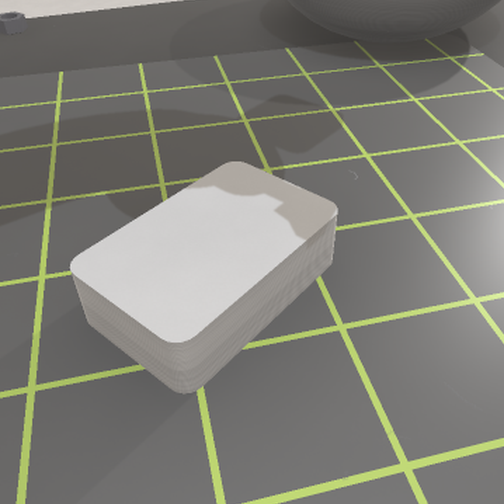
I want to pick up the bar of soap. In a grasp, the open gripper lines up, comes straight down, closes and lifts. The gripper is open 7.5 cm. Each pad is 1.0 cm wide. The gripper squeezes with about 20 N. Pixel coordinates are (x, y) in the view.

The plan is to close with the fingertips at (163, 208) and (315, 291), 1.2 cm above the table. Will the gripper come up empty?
No
